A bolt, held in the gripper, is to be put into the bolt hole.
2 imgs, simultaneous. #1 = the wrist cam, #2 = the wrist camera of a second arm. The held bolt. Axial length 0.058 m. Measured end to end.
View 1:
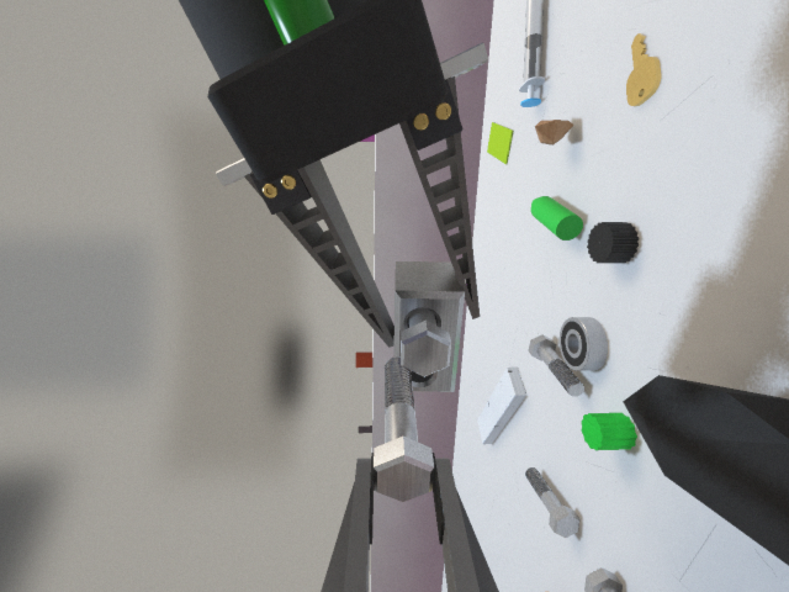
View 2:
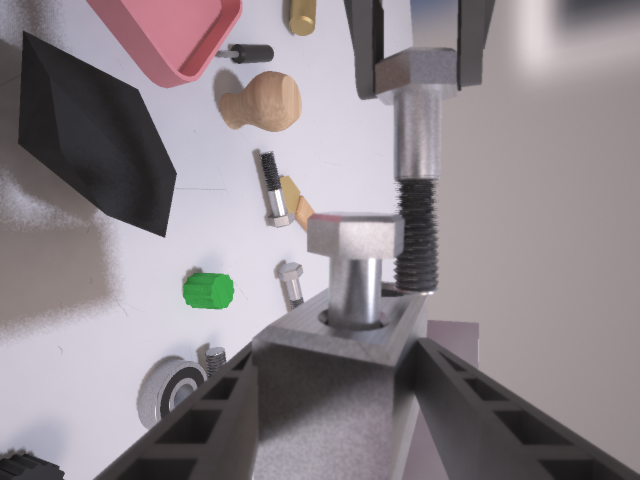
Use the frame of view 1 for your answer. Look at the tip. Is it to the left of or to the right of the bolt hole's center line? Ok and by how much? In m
0.010 m left

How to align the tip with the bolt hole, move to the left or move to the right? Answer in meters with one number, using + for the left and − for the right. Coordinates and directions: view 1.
-0.010

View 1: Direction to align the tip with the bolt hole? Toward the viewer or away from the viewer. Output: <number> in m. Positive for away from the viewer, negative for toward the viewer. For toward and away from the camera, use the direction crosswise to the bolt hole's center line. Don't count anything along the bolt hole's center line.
0.006

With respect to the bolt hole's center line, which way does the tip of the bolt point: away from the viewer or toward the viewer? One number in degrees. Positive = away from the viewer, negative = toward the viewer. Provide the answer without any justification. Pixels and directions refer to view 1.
0

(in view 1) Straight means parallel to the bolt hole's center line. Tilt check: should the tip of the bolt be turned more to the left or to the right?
right

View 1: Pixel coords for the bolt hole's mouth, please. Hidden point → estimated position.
(419, 373)

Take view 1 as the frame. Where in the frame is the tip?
(397, 366)

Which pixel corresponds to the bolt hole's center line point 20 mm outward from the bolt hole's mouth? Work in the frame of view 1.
(422, 404)

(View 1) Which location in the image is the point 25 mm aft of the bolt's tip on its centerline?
(399, 405)

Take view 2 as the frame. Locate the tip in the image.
(415, 290)

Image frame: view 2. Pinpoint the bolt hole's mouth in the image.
(381, 289)

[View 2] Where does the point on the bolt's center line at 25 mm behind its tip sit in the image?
(416, 195)

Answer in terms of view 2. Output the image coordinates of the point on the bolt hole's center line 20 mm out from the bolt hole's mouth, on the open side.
(384, 221)

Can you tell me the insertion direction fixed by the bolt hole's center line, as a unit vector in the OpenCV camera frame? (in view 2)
[-0.01, 0.99, 0.13]

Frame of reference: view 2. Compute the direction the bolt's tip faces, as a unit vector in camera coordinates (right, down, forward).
[0.02, 0.99, 0.11]

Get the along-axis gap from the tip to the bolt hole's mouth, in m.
0.002

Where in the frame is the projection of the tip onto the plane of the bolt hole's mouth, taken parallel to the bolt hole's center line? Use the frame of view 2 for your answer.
(415, 298)

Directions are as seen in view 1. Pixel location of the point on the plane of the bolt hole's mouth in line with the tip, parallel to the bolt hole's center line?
(397, 363)
